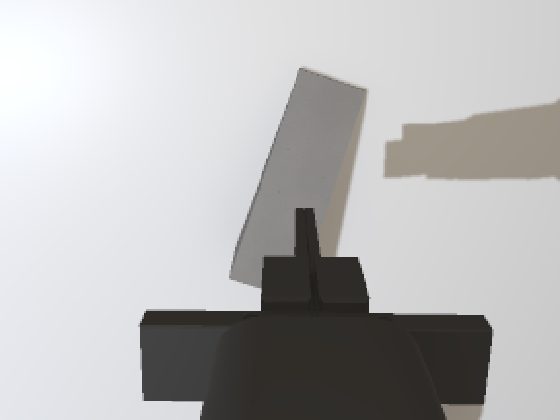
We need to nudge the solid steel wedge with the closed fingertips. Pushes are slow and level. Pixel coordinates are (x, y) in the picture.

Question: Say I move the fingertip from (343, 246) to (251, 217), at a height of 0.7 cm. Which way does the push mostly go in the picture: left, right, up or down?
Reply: left

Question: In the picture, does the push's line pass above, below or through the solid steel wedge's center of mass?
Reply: Below it

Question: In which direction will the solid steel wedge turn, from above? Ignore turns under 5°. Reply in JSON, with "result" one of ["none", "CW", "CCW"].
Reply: {"result": "CW"}
